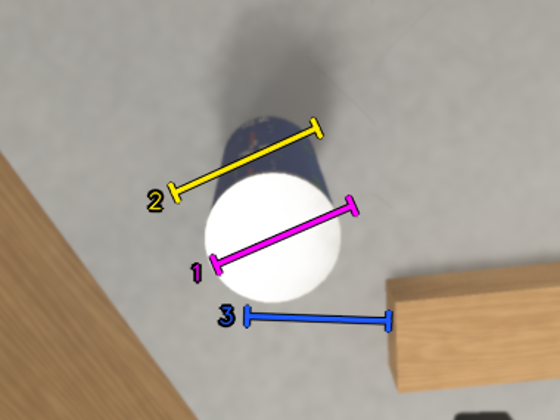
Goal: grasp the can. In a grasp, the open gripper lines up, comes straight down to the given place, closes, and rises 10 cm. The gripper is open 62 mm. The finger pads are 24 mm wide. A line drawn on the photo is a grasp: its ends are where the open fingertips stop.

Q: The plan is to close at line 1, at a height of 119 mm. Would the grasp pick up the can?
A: Yes
